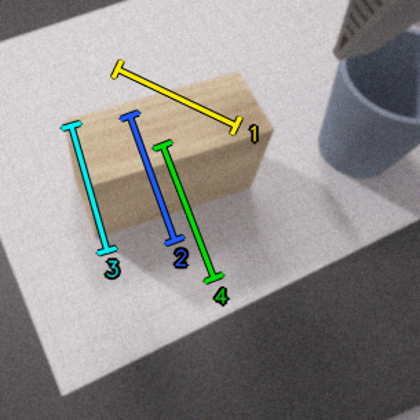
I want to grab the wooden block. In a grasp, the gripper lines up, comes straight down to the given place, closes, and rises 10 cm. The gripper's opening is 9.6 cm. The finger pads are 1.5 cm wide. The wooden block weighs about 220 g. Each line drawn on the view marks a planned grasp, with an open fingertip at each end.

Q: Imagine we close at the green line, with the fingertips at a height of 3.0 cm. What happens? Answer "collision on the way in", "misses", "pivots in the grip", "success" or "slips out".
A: collision on the way in
